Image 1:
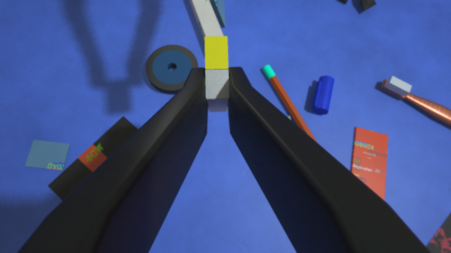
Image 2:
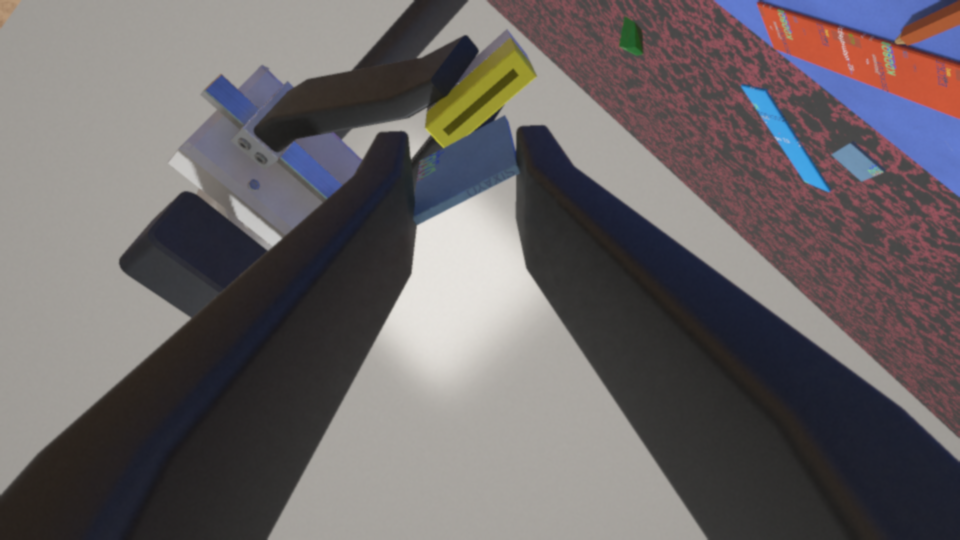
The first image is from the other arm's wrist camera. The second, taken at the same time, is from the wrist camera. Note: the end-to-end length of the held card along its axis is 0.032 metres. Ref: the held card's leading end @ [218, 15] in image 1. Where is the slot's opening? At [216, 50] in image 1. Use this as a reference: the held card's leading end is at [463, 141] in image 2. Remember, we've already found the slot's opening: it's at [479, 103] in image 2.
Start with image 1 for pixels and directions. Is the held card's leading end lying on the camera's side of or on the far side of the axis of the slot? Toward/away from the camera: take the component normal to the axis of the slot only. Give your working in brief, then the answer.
Image 1: leading end at [218, 15], slot at [216, 50]
Image 2: leading end at [463, 141], slot at [479, 103]
Let g be the gap along the axis, d the offset away from image 1's camera, and s the offset to the right in image 1
s ≈ 1.2 mm
In image 1 it looks 15.1 mm out along the axis: 0.93 g - 0.38 d = 15.1
In image 2 it looks -5.3 mm across the axis (right is positive): 0.84 d + 0.54 s = -5.3
Solving: g = 13.3 mm, d = -7.1 mm
=> Camera's side

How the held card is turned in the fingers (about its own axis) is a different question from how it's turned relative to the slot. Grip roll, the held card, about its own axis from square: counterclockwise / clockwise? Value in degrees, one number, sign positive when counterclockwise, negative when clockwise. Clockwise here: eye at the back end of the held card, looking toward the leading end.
27

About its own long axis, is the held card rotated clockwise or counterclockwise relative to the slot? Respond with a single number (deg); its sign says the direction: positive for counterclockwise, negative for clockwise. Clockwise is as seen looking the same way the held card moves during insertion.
-12

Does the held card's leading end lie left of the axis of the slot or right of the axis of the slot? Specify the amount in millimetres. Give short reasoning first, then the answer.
Leading end at [218, 15], slot at [216, 50]
Gap along the axis ≈ 13.4 mm
Pushed straight in, it lands at [218, 44]
Its miss has a component of 2.6 px right
Scale that way ≈ 2.23 px/mm
Offset = 2.6 / 2.23 = 1.2 mm
=> Right, 1.2 mm

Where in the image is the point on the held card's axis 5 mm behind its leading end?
[217, 4]

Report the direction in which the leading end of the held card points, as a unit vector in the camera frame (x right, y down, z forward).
[0.05, 0.99, -0.12]

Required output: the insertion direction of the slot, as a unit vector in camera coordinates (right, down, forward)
[0.03, 0.99, -0.11]

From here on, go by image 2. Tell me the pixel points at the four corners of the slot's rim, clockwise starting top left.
[442, 129], [513, 68], [519, 75], [448, 136]

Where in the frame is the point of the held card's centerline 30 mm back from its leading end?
[464, 191]

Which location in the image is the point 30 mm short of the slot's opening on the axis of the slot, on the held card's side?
[485, 144]

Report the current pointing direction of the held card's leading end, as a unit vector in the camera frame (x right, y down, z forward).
[-0.03, -0.53, 0.85]

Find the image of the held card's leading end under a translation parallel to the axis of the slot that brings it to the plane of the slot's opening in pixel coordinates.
[462, 123]
